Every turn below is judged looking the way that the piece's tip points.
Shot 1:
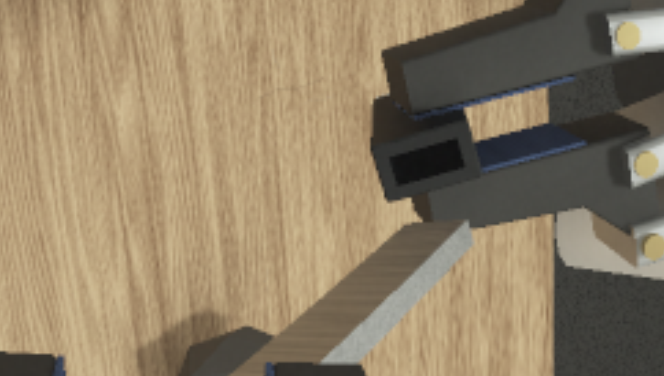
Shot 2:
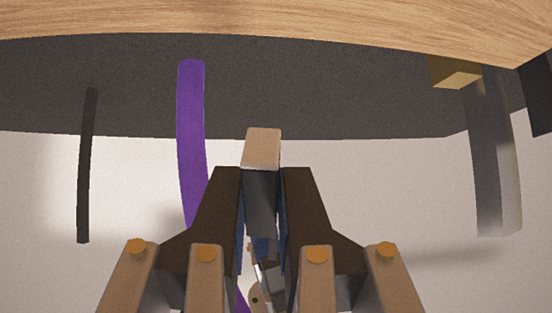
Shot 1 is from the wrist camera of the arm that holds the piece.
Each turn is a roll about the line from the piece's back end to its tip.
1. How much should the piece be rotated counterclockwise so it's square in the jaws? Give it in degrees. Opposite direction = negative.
-27

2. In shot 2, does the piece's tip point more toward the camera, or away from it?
toward

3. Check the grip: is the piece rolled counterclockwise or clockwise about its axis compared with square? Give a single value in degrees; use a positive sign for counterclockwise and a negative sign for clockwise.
27
